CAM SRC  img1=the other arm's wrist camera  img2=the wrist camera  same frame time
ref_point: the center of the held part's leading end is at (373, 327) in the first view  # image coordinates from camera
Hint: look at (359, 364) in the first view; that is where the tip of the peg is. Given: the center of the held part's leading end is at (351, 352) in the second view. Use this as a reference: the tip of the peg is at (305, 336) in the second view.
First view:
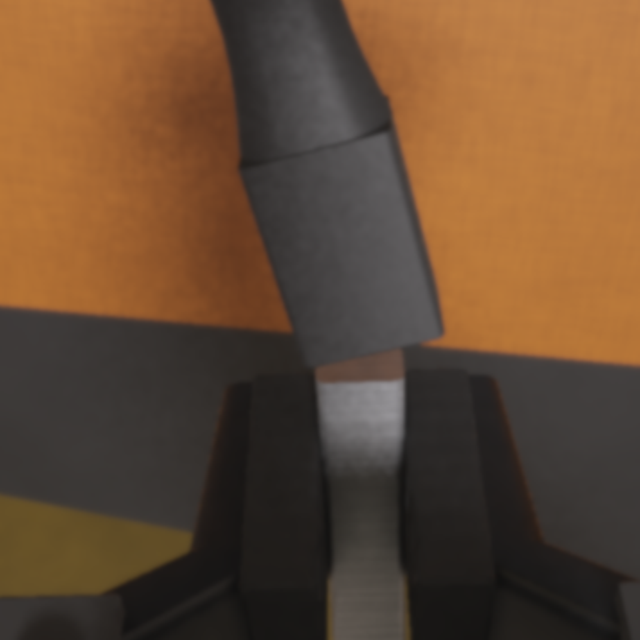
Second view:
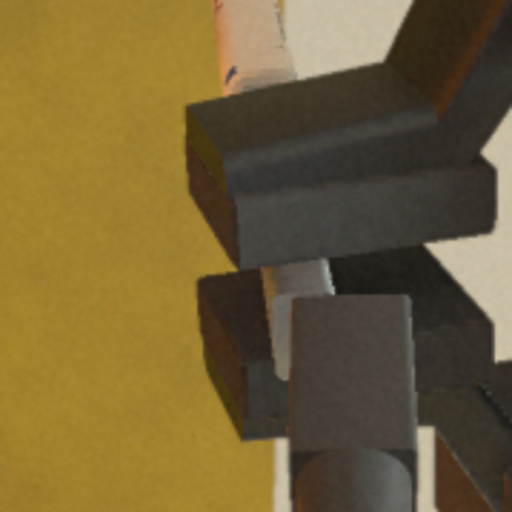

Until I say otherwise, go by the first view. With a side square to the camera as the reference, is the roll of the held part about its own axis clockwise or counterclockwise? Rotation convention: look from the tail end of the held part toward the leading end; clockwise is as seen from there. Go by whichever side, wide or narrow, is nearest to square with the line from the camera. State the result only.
Clockwise

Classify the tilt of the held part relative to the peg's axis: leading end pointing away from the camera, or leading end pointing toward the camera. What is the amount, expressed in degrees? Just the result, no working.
Toward, 6°

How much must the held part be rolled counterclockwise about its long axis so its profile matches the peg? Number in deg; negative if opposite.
0

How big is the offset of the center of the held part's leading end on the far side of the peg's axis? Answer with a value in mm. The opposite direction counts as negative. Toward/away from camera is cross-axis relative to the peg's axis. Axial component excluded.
-3.3

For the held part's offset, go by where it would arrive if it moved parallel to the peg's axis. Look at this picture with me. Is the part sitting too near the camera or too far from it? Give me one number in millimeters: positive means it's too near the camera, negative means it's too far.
+3.3 mm

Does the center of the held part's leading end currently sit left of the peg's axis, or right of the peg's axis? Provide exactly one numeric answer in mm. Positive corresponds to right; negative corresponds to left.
1.3

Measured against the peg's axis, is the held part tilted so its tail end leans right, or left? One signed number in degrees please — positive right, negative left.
-13

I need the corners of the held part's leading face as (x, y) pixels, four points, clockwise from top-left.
(308, 317), (438, 286), (446, 339), (304, 372)

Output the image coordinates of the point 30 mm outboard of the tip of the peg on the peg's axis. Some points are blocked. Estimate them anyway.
(349, 52)

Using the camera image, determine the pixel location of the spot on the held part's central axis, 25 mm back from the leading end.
(291, 51)

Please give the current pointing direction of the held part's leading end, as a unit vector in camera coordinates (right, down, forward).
[0.27, 0.85, 0.44]

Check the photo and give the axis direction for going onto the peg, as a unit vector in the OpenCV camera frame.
[0.05, 0.83, 0.55]

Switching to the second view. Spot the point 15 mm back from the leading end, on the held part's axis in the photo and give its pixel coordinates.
(353, 478)

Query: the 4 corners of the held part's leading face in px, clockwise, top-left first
(290, 293), (410, 291), (408, 407), (296, 409)

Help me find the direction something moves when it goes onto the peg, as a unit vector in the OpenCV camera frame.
[-0.09, -0.52, 0.85]

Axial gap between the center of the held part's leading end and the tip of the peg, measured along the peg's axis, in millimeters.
6.4 mm

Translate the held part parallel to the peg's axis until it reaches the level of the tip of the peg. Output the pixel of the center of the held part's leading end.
(343, 319)

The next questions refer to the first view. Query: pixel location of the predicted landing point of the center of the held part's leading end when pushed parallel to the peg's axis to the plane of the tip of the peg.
(375, 386)

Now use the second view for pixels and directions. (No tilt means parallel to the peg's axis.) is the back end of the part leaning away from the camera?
yes

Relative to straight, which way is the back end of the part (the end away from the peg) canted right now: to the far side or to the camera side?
Far side
